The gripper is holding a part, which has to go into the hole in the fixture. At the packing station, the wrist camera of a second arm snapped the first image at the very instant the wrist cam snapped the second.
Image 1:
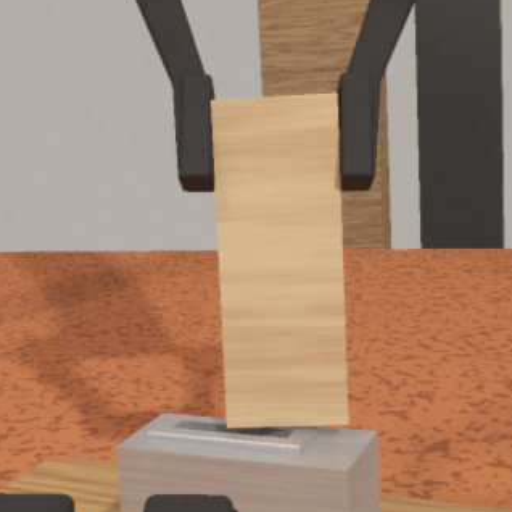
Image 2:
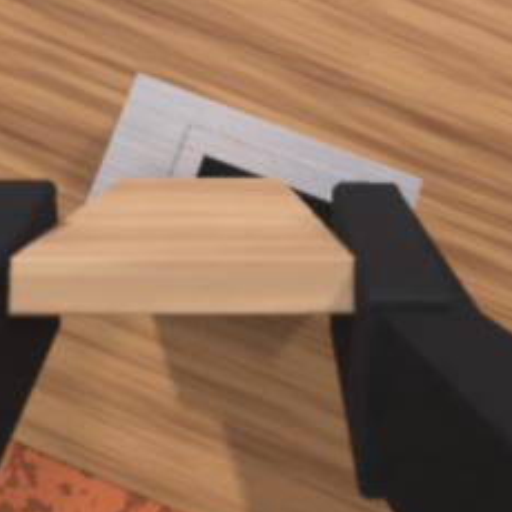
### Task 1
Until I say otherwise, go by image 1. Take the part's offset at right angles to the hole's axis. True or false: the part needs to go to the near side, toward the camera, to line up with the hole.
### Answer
False

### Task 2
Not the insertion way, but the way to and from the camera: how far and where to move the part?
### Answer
2 mm farther from the camera

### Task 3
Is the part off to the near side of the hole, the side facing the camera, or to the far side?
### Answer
near

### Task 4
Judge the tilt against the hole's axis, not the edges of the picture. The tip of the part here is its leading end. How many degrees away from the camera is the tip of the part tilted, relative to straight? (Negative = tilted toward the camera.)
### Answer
-2°

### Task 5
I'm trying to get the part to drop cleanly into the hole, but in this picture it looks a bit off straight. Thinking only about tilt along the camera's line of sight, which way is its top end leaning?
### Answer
Away from the camera

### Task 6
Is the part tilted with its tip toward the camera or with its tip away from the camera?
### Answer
It's tilted 2° with its tip toward the camera.

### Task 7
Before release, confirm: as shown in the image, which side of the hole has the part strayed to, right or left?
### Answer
Right

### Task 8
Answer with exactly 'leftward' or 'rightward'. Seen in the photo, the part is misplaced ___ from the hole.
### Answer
rightward

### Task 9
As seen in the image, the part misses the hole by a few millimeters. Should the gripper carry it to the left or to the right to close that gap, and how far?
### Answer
To the left, 16 mm
